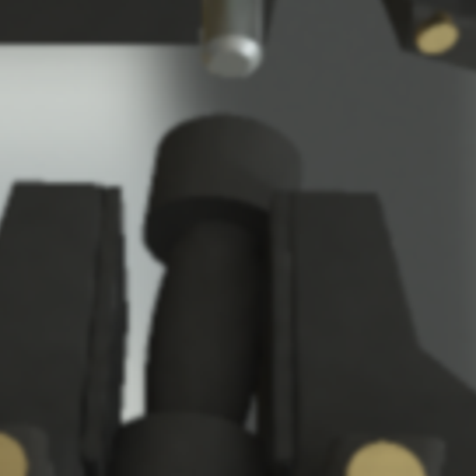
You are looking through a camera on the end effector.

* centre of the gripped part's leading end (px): (229, 160)
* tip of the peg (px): (230, 63)
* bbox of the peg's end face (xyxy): [210, 49, 250, 77]
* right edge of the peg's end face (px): (251, 64)
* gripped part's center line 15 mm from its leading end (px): (208, 315)
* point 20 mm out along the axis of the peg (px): (228, 261)
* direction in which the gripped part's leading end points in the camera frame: [0.10, -0.81, 0.58]
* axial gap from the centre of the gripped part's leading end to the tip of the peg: 8.4 mm
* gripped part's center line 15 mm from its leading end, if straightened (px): (227, 317)
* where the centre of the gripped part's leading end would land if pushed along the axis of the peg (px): (230, 85)

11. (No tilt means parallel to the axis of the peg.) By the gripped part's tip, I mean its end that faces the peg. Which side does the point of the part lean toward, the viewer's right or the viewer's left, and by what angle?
The viewer's right, 5.3°

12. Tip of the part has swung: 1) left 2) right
2

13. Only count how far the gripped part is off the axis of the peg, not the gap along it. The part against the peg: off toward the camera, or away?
away

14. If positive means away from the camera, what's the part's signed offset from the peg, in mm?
+2.6 mm

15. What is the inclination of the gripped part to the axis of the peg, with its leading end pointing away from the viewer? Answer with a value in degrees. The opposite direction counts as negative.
0.6
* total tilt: 5.3°
